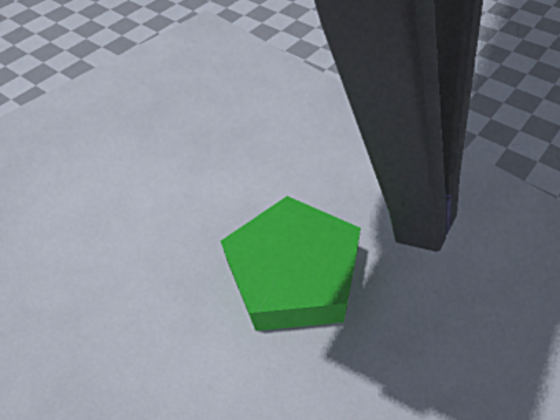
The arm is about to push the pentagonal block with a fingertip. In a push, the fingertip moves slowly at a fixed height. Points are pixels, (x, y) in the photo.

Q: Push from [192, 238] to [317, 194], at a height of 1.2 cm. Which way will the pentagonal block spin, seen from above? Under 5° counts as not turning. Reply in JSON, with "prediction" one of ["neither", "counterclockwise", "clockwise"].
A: {"prediction": "clockwise"}
